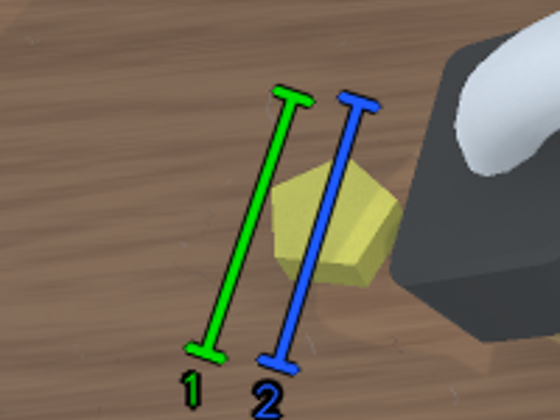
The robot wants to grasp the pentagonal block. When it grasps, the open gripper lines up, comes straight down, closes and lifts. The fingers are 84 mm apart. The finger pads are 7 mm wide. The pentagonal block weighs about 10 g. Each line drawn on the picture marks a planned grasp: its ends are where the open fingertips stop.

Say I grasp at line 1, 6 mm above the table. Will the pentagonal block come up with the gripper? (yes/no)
no
